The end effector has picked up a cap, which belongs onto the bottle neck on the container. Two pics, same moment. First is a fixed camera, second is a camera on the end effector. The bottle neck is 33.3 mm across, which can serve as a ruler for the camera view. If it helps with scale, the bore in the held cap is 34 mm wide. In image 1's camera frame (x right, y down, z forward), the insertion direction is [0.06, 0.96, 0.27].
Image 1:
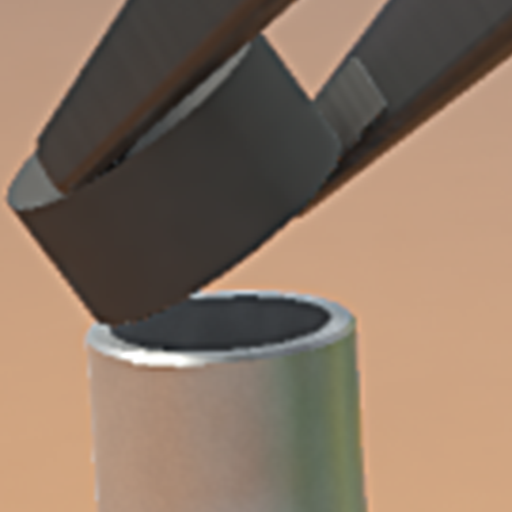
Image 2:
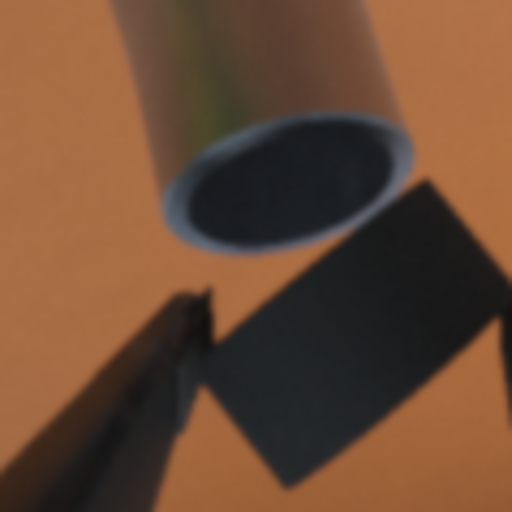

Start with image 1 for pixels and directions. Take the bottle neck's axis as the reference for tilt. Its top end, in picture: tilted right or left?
left

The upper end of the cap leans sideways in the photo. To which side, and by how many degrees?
Left, 32°

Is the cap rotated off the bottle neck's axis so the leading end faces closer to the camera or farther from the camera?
Farther
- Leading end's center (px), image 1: (217, 229)
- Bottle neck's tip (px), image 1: (220, 322)
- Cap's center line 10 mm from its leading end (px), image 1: (169, 165)
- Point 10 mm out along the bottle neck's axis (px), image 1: (216, 242)
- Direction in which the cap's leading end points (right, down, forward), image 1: [0.57, 0.76, 0.31]
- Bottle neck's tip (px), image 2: (292, 191)
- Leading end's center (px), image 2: (312, 270)
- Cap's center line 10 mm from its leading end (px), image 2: (362, 334)
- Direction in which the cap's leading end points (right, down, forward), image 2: [-0.63, -0.77, 0.08]
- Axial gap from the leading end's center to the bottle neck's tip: 11.5 mm
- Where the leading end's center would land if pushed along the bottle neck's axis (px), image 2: (290, 192)
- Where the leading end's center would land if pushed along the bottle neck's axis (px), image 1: (222, 322)

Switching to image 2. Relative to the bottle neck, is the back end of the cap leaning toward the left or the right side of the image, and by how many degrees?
Toward the right side, 23 degrees
